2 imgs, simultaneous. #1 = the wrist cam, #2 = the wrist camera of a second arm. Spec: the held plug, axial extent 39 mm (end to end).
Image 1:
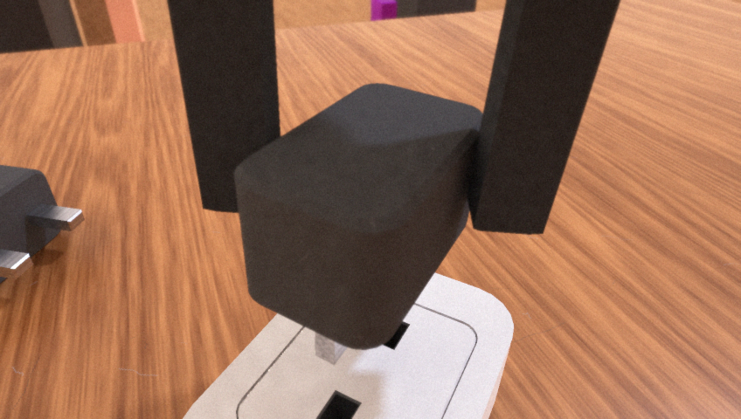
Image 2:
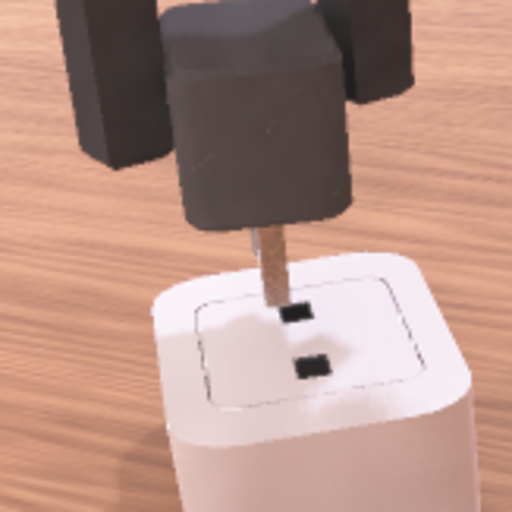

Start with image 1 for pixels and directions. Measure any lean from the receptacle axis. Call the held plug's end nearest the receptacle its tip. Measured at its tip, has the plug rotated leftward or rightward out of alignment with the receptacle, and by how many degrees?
Leftward, 2°

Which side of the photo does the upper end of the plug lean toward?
The right.

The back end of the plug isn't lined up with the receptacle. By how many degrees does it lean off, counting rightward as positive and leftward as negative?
+2°

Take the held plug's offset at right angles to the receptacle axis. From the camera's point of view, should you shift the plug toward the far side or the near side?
The near side

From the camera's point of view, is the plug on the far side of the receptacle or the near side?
The far side

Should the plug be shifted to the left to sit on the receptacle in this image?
No

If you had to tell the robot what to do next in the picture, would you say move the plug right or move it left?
I'd say move it right.

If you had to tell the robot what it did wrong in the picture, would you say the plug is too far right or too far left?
I'd say it's too far left.

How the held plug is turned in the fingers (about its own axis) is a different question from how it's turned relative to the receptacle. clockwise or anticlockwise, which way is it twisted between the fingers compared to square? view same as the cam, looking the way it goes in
clockwise
